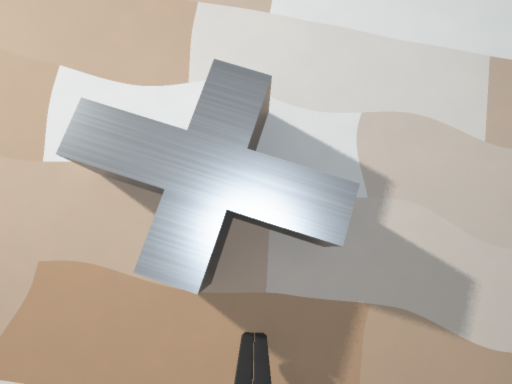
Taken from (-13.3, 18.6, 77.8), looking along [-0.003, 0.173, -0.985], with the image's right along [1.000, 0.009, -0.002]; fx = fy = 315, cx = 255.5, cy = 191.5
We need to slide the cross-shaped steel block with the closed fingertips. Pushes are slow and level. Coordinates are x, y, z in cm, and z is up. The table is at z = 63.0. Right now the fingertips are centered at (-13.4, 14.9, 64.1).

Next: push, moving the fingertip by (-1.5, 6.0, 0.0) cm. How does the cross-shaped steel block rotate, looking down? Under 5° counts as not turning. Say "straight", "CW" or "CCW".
straight
